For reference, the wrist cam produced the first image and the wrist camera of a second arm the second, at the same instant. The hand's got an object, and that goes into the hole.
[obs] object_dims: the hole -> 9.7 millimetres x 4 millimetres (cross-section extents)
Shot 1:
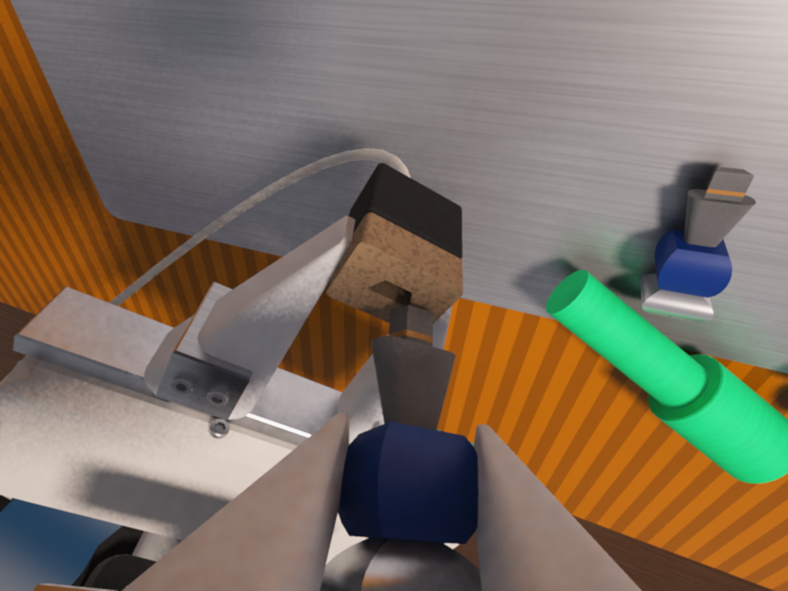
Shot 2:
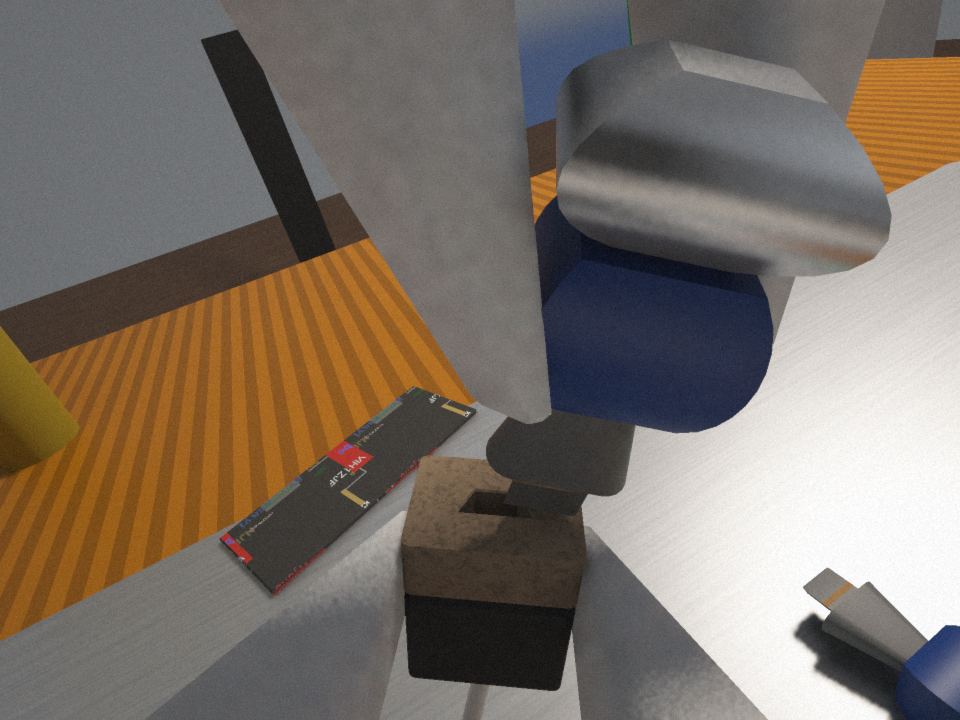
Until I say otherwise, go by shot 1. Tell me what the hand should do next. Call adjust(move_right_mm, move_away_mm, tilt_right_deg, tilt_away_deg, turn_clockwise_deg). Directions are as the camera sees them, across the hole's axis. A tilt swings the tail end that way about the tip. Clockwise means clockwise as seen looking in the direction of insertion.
adjust(-4.8, -2.7, -3, -16, 0)
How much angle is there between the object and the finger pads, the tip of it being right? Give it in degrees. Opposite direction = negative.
-1
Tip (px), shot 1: (415, 312)
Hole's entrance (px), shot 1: (393, 293)
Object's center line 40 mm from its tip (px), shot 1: (405, 542)
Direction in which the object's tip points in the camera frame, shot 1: [0.06, -0.87, 0.48]
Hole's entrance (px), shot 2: (496, 502)
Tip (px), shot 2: (539, 497)
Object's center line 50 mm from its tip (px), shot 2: (727, 102)
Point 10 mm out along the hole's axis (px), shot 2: (500, 443)
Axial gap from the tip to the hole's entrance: 2 mm
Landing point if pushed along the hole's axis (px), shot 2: (537, 507)
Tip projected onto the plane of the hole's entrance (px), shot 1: (416, 305)
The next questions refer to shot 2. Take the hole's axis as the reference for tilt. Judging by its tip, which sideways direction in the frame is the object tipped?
Left
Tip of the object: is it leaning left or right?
Left.
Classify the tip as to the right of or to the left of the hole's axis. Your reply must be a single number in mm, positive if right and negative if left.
6
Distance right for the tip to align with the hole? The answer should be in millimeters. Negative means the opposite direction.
-6
